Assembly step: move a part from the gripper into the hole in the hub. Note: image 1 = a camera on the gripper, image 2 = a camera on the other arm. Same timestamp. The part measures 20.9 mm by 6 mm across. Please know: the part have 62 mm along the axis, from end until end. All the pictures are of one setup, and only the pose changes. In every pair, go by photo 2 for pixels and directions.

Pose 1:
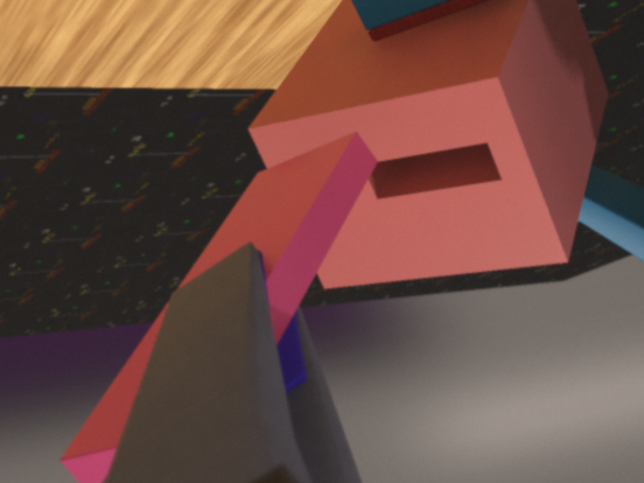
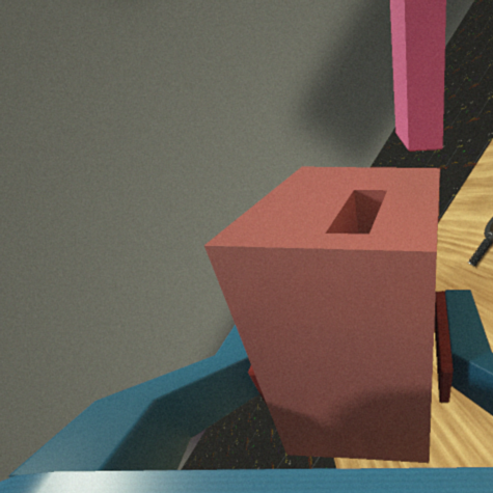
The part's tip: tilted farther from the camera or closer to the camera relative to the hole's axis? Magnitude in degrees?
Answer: Closer, 2°
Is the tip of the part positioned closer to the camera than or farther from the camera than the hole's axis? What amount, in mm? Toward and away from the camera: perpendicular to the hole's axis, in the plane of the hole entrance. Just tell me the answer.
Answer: Farther, 12.3 mm
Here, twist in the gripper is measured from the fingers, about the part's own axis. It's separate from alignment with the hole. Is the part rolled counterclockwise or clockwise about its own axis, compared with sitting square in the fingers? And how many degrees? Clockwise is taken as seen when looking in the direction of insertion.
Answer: 0°
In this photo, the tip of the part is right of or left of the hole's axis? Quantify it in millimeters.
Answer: Right, 11.3 mm

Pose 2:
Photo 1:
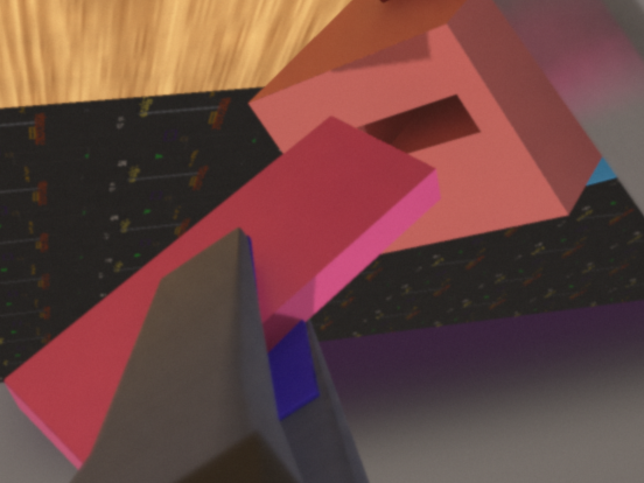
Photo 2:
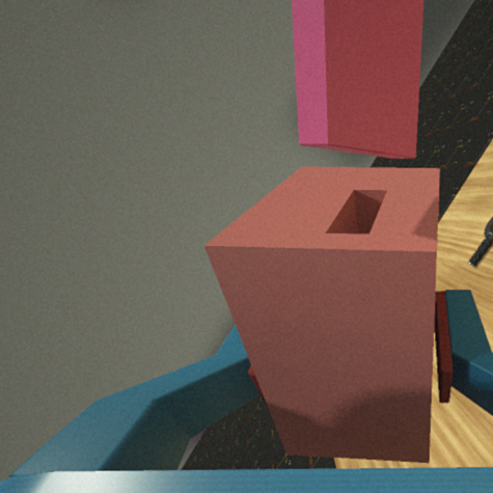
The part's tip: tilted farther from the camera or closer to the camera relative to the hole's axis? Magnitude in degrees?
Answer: Closer, 16°
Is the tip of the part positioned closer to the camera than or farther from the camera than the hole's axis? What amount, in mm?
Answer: Closer, 1.7 mm
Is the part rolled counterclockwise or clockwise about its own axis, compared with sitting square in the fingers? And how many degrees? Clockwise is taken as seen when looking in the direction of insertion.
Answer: Clockwise, 30°
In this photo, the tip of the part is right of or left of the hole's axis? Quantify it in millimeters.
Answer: Right, 1.5 mm
